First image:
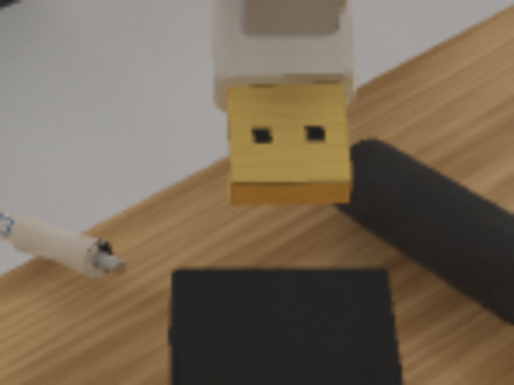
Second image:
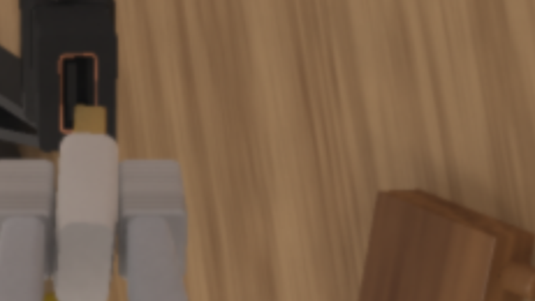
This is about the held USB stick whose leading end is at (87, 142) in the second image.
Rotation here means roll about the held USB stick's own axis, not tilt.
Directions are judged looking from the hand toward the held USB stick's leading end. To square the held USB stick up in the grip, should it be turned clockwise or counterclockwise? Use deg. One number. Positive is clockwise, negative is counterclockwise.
-4
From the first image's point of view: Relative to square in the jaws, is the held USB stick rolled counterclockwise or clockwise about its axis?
Counterclockwise
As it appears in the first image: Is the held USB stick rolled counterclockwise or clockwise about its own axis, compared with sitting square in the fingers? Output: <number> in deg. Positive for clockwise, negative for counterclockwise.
-4
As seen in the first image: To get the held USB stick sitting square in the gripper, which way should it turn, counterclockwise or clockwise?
Clockwise
